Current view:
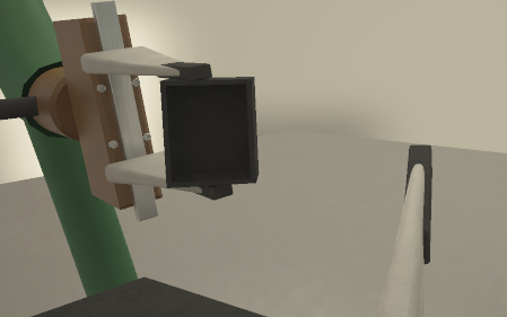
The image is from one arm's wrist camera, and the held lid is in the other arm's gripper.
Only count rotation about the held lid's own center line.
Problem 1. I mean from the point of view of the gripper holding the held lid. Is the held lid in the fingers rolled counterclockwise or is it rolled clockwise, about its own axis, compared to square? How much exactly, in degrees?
6.2 degrees counterclockwise
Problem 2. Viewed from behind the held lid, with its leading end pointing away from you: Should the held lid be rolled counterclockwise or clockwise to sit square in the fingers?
Clockwise
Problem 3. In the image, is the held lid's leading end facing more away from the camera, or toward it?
Toward
